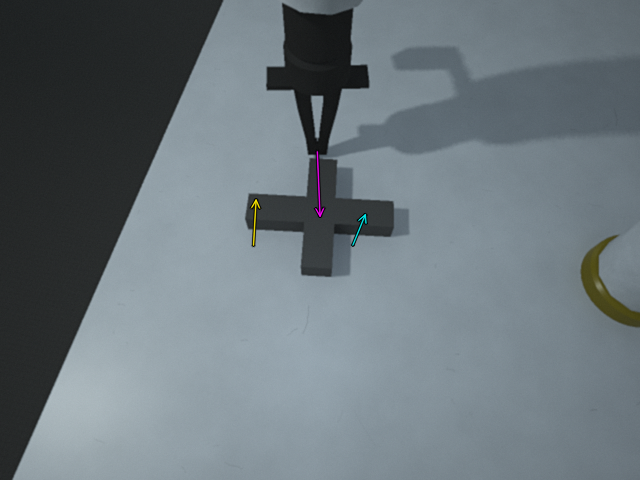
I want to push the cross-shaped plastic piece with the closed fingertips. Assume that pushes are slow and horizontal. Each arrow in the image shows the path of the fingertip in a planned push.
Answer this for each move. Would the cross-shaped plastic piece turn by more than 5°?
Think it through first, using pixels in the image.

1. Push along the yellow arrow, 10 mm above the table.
Center of mass: (320, 215)
Path: (253, 245) to (256, 200)
Looking along the push, its line passes 67 mm left of the center of mass.
Pushing on the left turns it clockwise.
Answer: Yes.
